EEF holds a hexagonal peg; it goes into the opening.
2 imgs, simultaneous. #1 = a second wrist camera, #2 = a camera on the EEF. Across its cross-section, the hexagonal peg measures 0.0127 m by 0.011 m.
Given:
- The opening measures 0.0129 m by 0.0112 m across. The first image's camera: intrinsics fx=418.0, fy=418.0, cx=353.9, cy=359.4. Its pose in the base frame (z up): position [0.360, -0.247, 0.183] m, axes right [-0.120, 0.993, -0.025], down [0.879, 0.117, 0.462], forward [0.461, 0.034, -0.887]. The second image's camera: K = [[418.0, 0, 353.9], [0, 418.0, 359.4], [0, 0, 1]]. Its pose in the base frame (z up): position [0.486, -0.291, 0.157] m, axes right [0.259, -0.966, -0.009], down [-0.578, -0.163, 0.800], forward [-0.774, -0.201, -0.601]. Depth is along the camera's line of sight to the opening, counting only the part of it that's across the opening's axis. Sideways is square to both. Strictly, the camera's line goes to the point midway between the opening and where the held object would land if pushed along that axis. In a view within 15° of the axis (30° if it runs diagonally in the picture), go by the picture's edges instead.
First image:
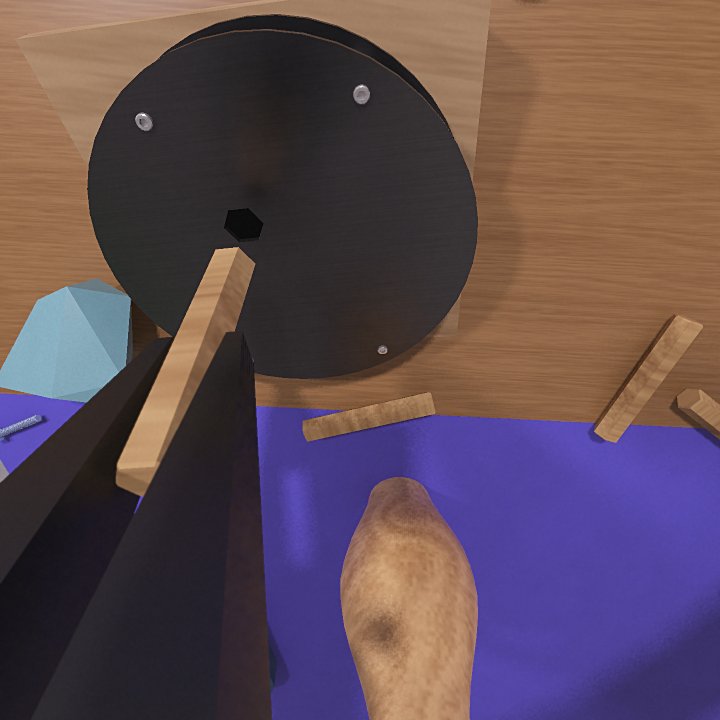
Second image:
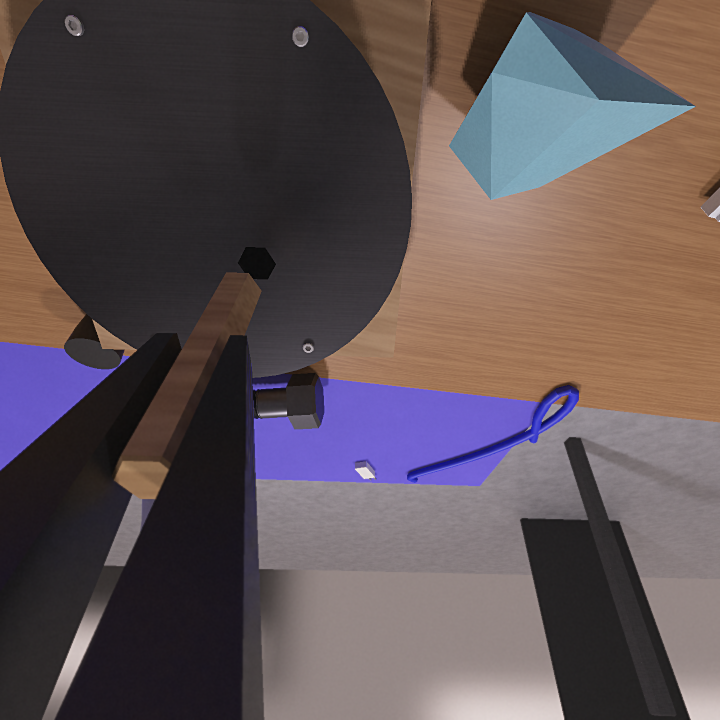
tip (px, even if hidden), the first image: (233, 264)
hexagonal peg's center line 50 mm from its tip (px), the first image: (182, 400)
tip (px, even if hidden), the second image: (240, 289)
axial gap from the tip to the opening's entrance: 21.3 mm
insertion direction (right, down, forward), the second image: [0.00, -0.55, 0.84]
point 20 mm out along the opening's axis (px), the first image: (231, 262)

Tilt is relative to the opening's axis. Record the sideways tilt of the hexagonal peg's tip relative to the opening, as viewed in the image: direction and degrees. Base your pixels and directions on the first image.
Right, 2°

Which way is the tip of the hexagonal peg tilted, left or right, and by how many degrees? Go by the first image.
Right, 2 degrees
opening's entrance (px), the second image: (256, 263)
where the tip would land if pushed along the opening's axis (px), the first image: (246, 225)
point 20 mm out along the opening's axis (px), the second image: (243, 287)
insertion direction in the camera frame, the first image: [-0.01, -0.74, 0.68]
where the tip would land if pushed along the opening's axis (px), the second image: (254, 263)

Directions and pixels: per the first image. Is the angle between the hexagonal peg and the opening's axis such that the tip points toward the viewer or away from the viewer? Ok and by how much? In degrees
away, 3°
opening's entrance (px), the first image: (243, 225)

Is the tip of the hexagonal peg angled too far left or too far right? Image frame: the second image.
Too far left

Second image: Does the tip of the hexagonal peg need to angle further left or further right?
Further right
